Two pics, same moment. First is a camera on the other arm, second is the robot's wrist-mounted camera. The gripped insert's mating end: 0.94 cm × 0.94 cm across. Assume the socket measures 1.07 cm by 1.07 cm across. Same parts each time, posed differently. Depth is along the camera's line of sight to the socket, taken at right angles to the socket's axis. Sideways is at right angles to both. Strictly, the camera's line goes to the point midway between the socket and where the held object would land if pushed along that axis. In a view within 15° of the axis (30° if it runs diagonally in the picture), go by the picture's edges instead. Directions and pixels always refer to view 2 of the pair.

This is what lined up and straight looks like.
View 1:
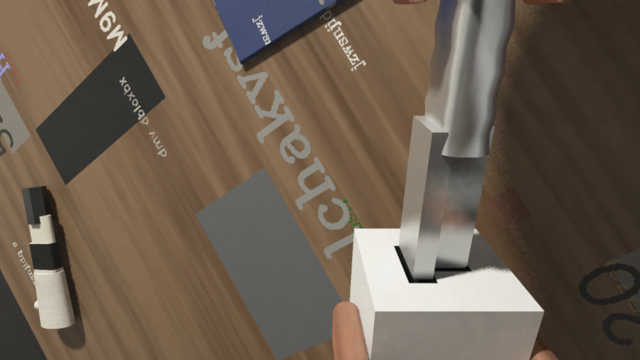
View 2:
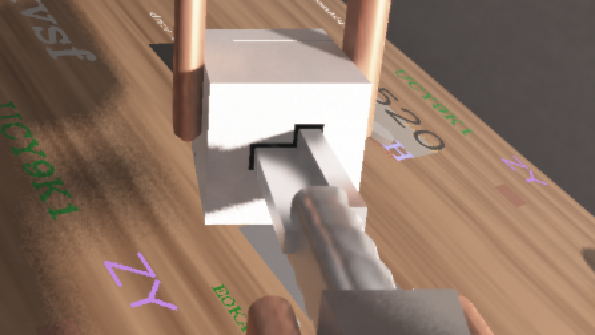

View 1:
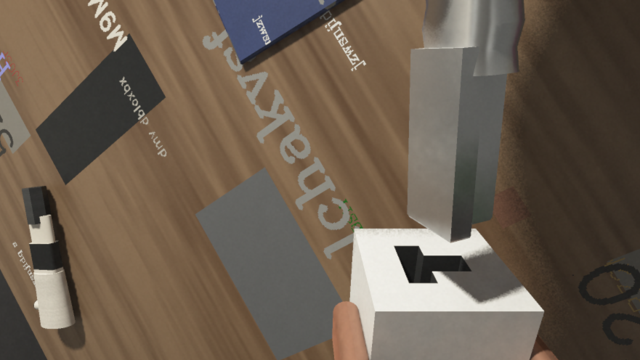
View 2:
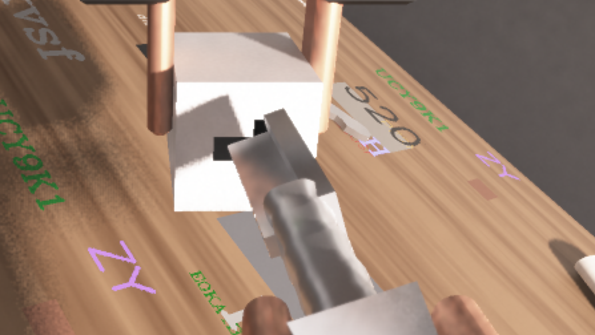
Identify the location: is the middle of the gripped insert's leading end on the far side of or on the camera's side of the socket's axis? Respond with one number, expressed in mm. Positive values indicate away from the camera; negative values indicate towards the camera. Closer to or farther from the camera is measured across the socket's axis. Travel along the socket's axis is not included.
-5.5
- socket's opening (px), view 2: (246, 149)
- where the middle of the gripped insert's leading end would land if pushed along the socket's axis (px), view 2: (249, 115)
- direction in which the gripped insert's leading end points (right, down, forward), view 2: [-0.08, -0.41, 0.91]

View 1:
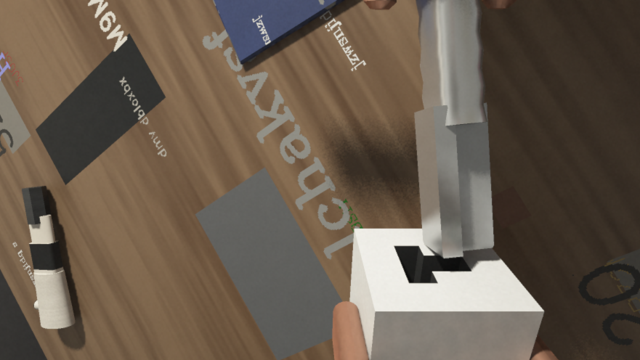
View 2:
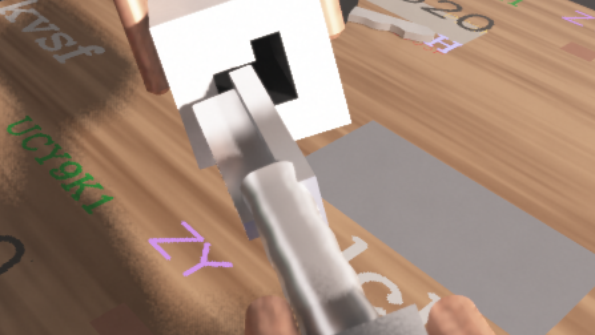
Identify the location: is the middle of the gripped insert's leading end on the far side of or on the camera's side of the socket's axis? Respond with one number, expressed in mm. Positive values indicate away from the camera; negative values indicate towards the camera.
+1.2
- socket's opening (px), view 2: (253, 76)
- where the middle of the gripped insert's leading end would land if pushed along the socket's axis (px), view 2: (224, 96)
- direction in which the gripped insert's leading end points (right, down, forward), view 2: [-0.20, -0.58, 0.79]

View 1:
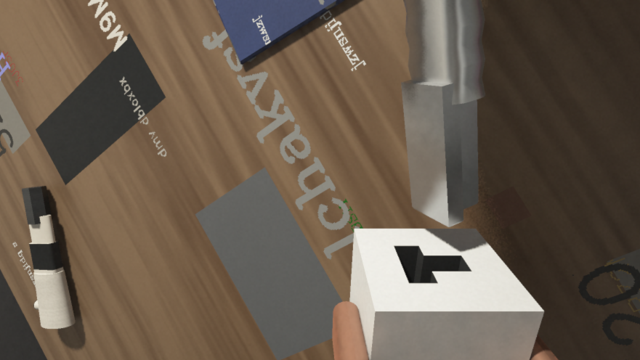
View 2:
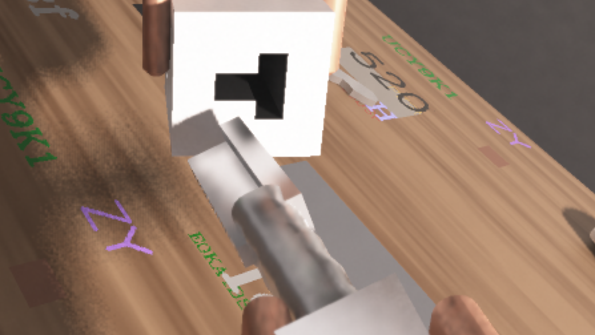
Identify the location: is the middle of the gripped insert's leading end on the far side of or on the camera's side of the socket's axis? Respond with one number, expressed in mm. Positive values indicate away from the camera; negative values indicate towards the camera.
+6.3
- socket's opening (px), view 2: (250, 87)
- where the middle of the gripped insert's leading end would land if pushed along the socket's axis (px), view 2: (215, 137)
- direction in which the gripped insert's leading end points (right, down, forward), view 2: [-0.19, -0.37, 0.91]
